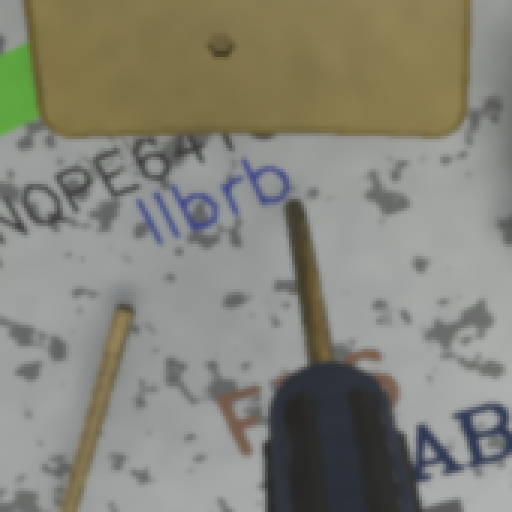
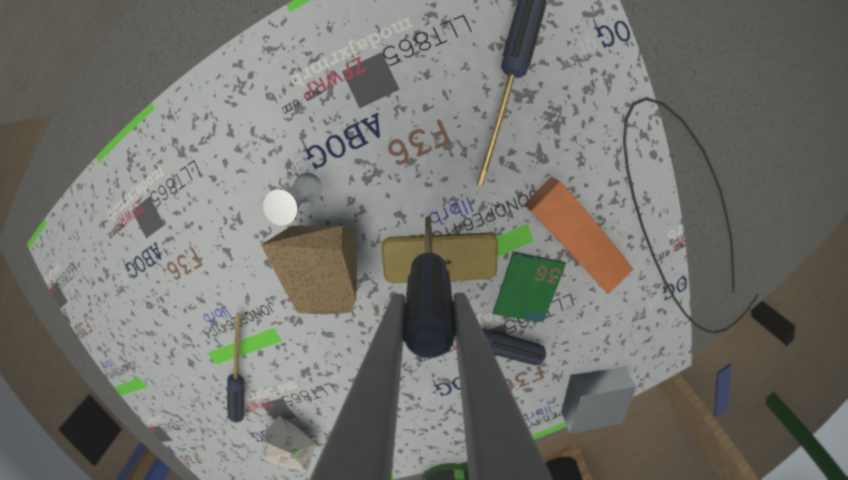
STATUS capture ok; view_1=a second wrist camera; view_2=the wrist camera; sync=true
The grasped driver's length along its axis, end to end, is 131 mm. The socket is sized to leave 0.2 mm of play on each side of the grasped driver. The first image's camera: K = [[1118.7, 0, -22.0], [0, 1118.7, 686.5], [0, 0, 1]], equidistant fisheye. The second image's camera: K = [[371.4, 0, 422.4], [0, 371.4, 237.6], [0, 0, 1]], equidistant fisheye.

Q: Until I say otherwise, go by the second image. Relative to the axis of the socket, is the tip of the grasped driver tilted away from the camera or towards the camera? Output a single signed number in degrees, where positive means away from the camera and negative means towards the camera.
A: -1

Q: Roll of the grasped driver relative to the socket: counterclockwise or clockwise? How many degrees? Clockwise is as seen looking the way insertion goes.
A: Can't tell exactly from this view: probably between 25 degrees clockwise and 7 degrees counterclockwise. A closer look or another angle would help.

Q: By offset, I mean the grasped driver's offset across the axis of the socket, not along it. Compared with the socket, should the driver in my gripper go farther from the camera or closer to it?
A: It should go farther from the camera.

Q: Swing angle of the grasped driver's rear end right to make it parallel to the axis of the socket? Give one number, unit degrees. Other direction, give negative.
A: 1
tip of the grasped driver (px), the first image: x=294, y=207
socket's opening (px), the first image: x=221, y=46
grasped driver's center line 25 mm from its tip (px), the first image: x=304, y=260
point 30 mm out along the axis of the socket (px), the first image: x=223, y=93
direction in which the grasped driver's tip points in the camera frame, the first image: [0.17, -0.71, 0.68]
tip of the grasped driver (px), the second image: x=428, y=218
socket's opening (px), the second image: x=448, y=261
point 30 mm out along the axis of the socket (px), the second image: x=451, y=281
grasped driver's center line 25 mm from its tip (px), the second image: x=428, y=231
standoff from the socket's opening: 1 mm
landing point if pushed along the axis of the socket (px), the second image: x=428, y=218
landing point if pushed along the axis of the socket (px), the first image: x=294, y=205

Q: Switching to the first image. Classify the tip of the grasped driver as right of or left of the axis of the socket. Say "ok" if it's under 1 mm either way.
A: right

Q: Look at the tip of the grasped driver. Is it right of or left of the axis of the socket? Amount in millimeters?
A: 10 mm right

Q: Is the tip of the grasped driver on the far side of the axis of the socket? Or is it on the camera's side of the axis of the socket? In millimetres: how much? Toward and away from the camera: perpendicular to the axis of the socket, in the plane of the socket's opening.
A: 32 mm to the far side

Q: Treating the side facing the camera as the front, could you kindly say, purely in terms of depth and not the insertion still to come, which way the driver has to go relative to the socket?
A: Toward the front

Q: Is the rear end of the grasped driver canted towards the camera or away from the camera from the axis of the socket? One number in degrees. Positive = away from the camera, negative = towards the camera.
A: -1
